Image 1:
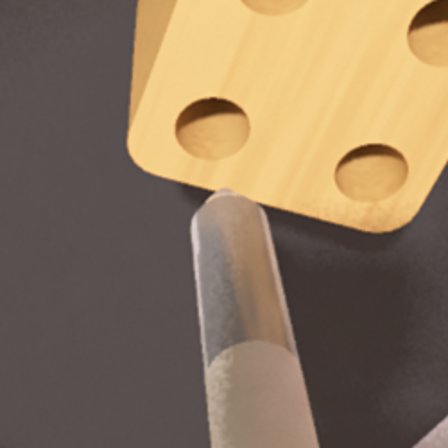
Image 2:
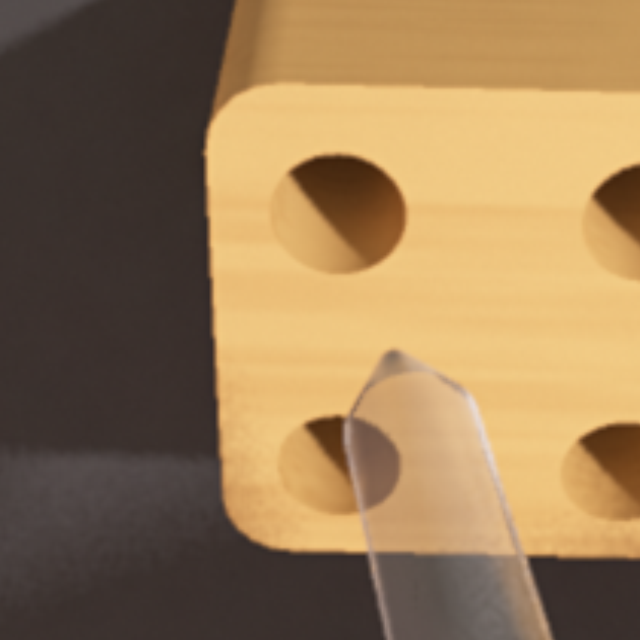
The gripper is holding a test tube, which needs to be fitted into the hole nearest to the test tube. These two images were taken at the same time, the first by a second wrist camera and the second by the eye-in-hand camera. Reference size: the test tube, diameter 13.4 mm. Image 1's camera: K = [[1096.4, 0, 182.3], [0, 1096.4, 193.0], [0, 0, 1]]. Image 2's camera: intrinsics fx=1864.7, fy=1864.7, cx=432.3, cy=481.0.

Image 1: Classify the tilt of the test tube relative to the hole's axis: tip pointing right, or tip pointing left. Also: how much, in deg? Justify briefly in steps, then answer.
Tip at (224, 195)
50 mm back along its center line: (250, 361)
If it were straight, that would be at (234, 401)
The difference has a component of 17.5 px right
At about 6.92 px/mm, that's 17.5 / 6.92 = 2.5 mm
Its tail end leans asin(2.5 / 50) = 3° that way, so its tip points left
=> left, 3°
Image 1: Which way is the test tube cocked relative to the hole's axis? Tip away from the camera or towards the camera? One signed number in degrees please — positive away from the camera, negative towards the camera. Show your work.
If it were straight, the test tube would be seen about 37° from end-on
It's seen about 29° from end-on
Its tail end leans 37 - 29 = 8° towards the camera, so its tip points away from the camera
=> 8
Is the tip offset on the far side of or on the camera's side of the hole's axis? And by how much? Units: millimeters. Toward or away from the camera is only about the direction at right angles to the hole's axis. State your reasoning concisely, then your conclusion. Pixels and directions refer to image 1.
Image 1: tip at (224, 195), hole at (212, 129)
Image 2: tip at (394, 362), hole at (338, 215)
Let g be the gap along the axis, d the offset away from image 1's camera, and s the offset to the right in image 1
s ≈ 1.7 mm
In image 1 it looks 12.2 mm out along the axis: 0.56 g + 0.83 d - 0.01 s = 12.2
In image 2 it looks 6.9 mm across the axis (right is positive): -0.9 d + 0.44 s = 6.9
Solving: g = 31.9 mm, d = -6.8 mm
=> camera's side, 6.8 mm
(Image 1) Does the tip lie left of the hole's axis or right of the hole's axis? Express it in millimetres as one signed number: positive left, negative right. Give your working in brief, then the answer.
Tip at (224, 195), hole at (212, 129)
Gap along the axis ≈ 32.2 mm
Pushed straight in, it lands at (219, 101)
Its miss has a component of 8.4 px right
Scale that way ≈ 4.8 px/mm
Offset = 8.4 / 4.8 = 1.8 mm
=> -1.8
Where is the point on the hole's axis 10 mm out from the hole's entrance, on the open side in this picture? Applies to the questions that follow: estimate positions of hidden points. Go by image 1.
(213, 156)
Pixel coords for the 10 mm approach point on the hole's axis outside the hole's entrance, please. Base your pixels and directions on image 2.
(334, 258)
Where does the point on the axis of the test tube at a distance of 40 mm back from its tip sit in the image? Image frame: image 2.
(462, 615)
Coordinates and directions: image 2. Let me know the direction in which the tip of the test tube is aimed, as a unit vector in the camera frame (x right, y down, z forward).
[-0.16, -0.59, 0.79]
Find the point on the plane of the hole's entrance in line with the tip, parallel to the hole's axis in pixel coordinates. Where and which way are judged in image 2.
(398, 209)
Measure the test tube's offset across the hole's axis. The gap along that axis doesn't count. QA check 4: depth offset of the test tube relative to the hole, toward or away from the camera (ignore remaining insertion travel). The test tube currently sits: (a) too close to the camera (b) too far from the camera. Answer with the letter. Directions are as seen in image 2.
a
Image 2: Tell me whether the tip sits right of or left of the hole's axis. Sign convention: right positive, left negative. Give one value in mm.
7.0
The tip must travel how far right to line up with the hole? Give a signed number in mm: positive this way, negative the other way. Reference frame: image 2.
-7.0
